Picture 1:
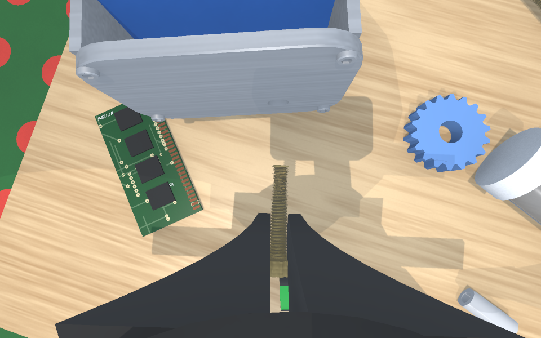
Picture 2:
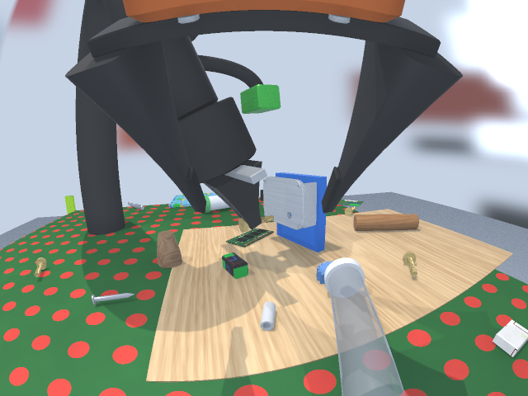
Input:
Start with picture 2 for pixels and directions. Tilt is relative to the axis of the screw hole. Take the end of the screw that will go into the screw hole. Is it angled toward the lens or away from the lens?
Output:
Toward the lens
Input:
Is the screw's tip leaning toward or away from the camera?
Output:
It's leaning toward the camera.
